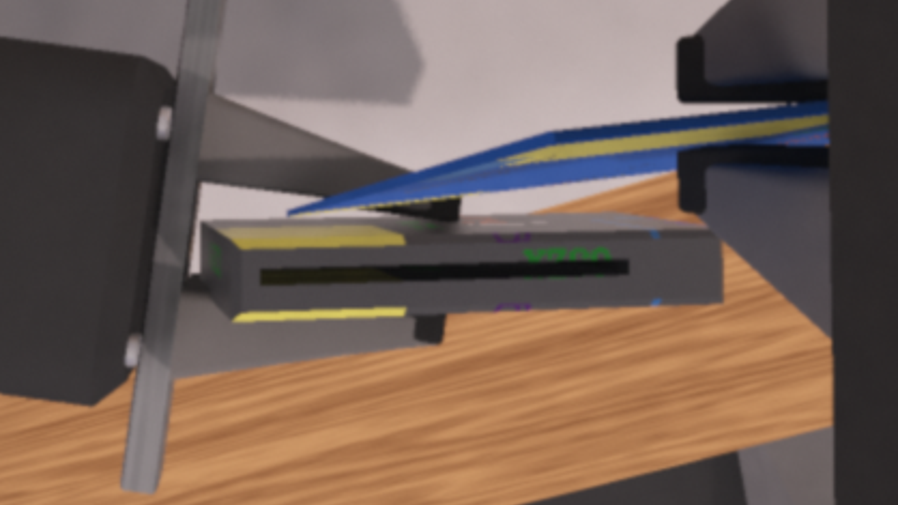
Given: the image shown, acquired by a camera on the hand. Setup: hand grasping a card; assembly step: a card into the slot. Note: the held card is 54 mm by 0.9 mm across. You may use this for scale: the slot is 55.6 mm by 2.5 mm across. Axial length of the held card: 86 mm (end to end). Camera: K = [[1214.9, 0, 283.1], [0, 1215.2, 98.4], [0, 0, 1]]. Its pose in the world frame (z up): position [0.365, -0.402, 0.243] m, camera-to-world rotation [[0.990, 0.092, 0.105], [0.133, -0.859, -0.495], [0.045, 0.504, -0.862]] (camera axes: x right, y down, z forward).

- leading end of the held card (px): (486, 189)
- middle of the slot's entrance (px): (450, 272)
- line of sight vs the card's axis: 20.1 degrees
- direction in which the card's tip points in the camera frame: [-0.18, 0.14, 0.97]
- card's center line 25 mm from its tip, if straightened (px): (565, 201)
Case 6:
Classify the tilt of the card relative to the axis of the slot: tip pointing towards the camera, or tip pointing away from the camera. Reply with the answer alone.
away
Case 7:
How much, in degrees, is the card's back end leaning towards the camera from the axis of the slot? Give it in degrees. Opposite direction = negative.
2.3
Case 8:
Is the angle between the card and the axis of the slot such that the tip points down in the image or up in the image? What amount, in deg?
6.6 degrees down
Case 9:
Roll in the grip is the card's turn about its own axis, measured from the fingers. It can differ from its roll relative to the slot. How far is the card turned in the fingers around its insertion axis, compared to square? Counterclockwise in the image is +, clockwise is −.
5.7°
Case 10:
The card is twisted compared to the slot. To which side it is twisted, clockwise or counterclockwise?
Counterclockwise
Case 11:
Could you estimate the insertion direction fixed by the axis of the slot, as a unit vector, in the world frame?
[-0.08, -0.53, -0.84]
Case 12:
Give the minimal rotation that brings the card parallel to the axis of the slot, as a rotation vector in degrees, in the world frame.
[7, 1, -1]
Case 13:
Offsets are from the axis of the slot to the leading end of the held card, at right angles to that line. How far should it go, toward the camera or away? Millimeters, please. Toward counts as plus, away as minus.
-3.3 mm
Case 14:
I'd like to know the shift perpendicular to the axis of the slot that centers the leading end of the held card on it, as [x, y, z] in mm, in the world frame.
[1.3, -10.6, 6.6]
